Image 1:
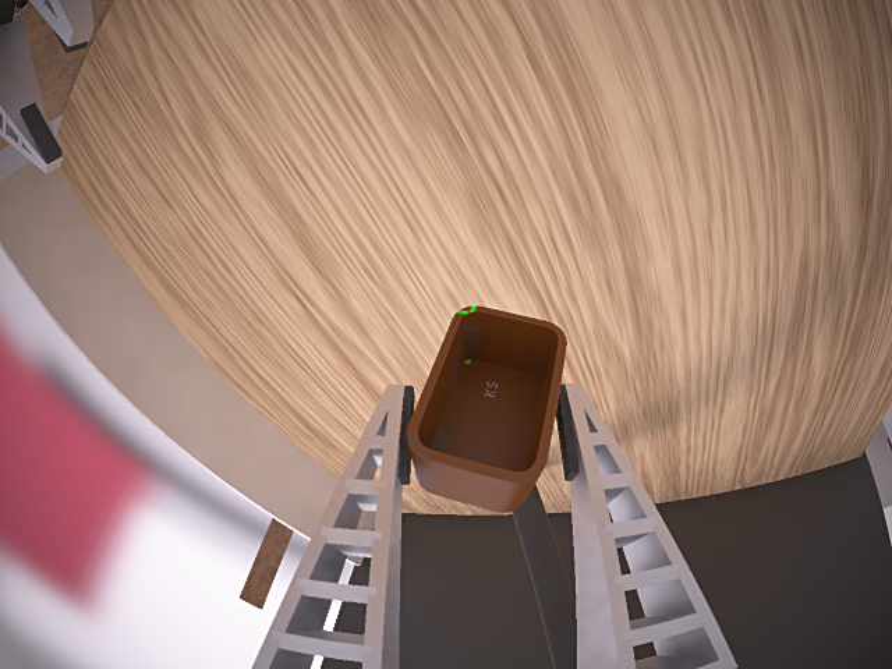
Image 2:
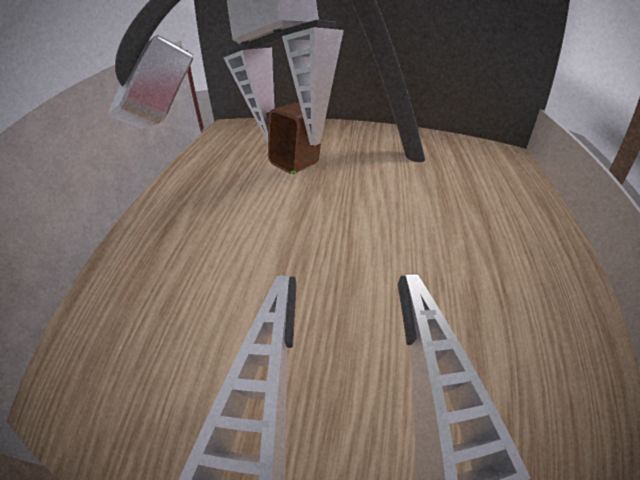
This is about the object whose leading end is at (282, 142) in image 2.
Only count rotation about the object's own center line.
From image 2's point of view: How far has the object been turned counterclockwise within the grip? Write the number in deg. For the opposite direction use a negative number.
-17
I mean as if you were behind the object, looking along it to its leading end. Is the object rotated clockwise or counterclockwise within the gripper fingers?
counterclockwise
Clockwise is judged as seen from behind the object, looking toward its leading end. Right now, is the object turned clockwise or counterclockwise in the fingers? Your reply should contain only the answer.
counterclockwise
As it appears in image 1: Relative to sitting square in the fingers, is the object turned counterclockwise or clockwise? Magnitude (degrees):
clockwise, 17°
